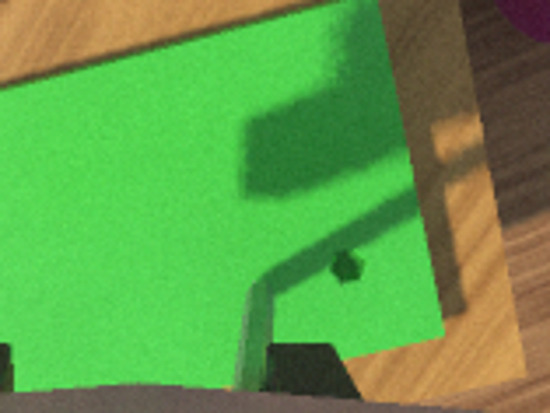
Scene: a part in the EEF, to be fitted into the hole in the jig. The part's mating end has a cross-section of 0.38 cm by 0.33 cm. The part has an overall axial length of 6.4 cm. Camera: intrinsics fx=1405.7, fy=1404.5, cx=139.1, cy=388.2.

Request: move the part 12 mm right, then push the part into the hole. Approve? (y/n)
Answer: No. Swing the part's rear end 2° right and 4° farther from the camera, pivoting on its tip. Roll it 15° counterclockwise, as seen from its rear end. Then make that move, and push it straight in.
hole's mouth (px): (349, 266)
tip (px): (260, 293)
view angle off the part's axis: 12°
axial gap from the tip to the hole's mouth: 2 mm
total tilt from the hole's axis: 5°
